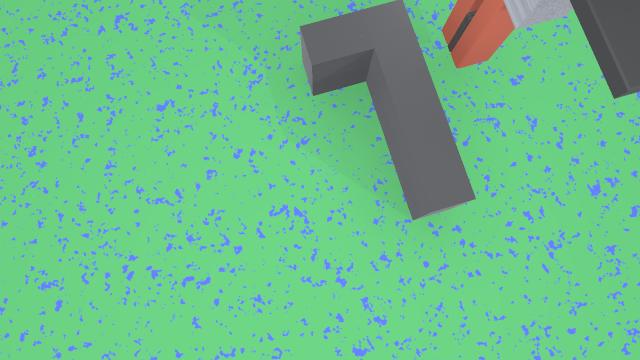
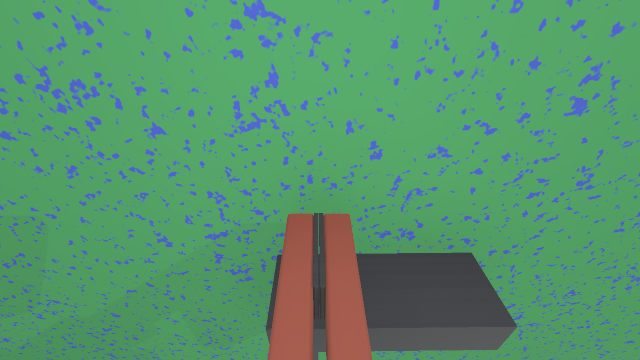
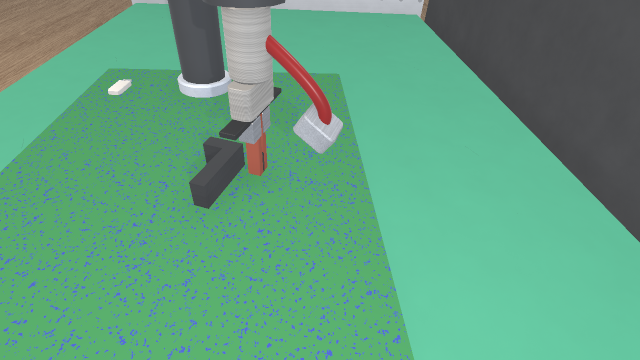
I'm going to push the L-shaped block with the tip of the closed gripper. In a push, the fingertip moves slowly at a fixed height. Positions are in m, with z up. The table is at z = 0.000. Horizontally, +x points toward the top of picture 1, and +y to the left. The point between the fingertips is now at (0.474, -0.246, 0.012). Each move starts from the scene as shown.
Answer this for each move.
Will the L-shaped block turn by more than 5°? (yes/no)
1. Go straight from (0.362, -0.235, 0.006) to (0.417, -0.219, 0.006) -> no
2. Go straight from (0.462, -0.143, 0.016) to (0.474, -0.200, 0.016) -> yes
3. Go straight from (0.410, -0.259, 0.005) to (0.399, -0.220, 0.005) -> yes
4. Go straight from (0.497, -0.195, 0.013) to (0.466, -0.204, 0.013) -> no
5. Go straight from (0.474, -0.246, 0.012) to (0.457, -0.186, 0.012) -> yes
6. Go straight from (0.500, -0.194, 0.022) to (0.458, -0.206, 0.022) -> no
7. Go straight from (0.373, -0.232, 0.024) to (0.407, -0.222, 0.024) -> no
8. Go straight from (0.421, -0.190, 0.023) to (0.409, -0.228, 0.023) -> yes
